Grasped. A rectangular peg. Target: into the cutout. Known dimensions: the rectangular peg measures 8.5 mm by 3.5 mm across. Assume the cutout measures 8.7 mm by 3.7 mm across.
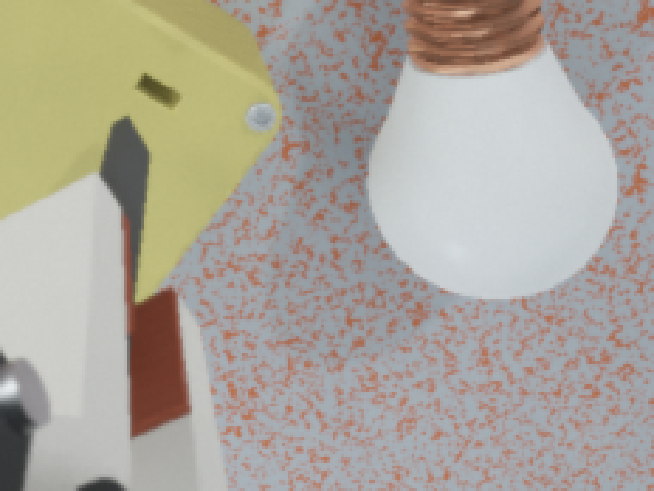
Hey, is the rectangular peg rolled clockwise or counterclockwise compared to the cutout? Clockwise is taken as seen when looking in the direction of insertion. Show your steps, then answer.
Across its tip, its midline runs from (122, 142) to (139, 134)
Matched to the cutout, that would run from (126, 146) to (136, 130)
So it's rolled about 28° clockwise
=> Clockwise
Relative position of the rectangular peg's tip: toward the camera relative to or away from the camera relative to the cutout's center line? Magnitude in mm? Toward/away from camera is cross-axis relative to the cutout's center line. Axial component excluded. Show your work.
Tip at (131, 138), cutout at (158, 93)
Gap along the axis ≈ 8.7 mm
Pushed straight in, it lands at (130, 119)
Its miss has a component of 24.8 px away from the camera
Scale that way ≈ 4.9 px/mm
Offset = 24.8 / 4.9 = 5.1 mm
=> Away, 5.1 mm
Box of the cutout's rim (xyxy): [133, 73, 183, 112]
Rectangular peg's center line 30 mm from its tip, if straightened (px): (132, 220)
